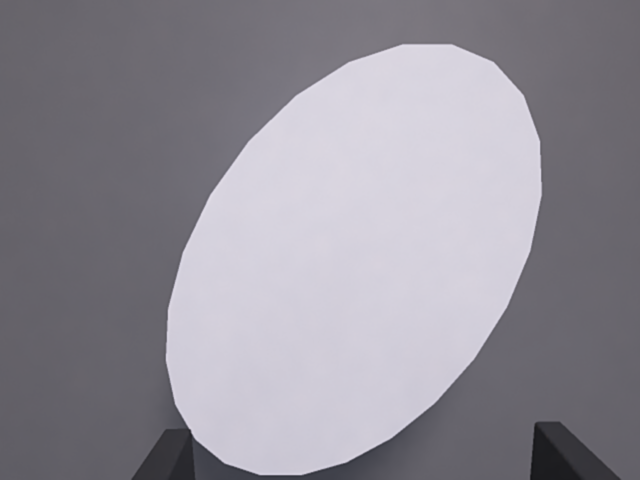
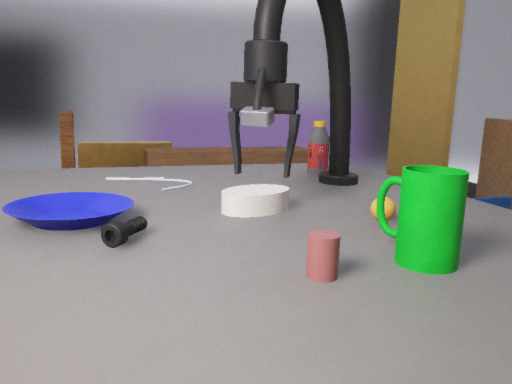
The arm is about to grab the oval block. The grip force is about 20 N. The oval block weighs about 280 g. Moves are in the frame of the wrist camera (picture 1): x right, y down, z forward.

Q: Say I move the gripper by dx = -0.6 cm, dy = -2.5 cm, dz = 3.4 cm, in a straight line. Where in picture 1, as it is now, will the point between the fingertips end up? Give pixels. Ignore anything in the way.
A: (333, 333)

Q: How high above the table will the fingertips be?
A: 1.6 cm

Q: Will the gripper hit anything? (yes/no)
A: yes
